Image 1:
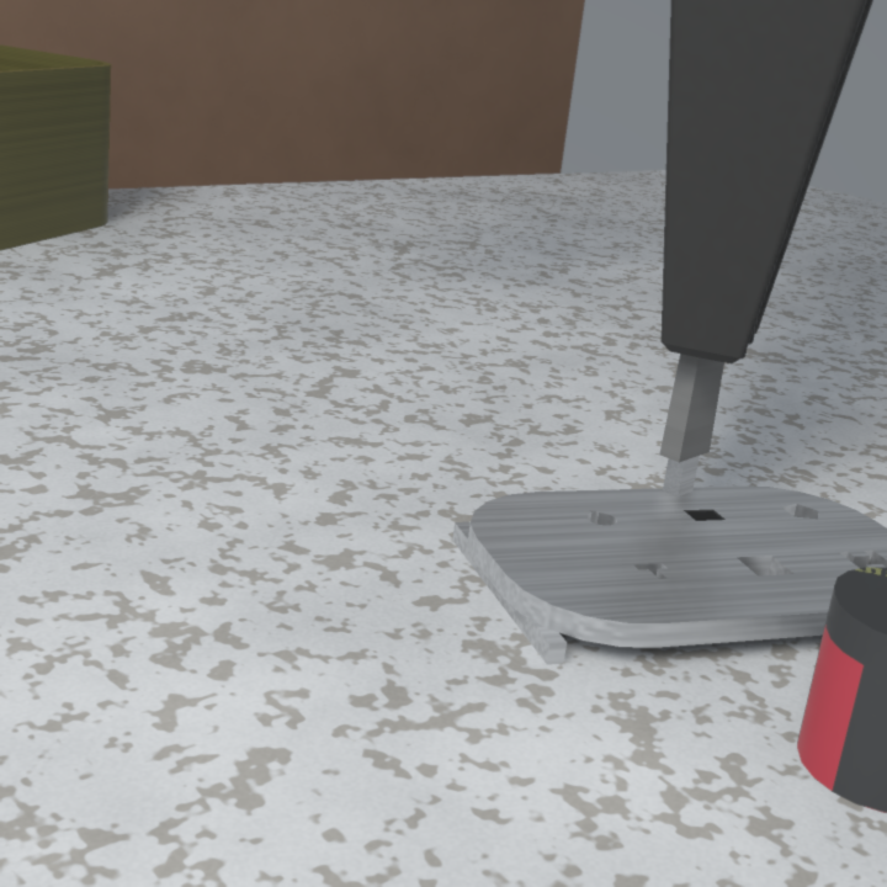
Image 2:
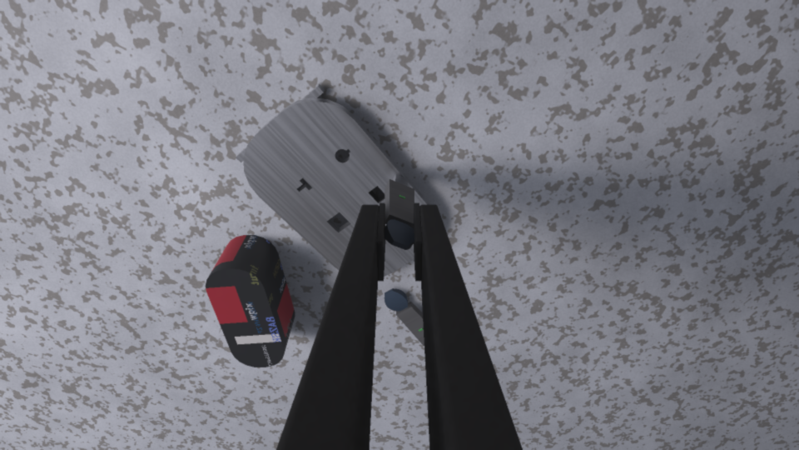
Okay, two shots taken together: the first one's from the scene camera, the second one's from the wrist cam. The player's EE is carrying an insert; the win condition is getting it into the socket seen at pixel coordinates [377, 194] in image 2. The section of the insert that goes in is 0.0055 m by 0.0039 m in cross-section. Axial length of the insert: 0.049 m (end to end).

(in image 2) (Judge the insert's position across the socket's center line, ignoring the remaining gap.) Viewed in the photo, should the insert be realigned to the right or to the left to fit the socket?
Left

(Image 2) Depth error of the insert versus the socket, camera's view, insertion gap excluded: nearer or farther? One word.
nearer

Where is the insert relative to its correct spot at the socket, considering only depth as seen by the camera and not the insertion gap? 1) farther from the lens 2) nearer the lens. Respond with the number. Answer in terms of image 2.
2

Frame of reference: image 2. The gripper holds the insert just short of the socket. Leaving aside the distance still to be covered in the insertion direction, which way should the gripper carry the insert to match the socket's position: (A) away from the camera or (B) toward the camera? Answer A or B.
A

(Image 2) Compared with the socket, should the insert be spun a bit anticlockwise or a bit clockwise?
clockwise

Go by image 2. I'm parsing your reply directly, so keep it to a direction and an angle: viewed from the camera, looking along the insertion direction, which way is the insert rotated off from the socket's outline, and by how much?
counterclockwise 27.5°

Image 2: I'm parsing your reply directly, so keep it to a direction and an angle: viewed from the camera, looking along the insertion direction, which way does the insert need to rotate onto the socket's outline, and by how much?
clockwise 27.5°

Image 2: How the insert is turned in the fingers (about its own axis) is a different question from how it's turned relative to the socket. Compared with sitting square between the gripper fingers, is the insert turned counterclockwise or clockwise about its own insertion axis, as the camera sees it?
Clockwise

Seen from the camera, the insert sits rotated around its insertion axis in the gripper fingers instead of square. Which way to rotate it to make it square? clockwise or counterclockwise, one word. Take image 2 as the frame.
counterclockwise

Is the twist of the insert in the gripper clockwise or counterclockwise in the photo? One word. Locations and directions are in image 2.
clockwise
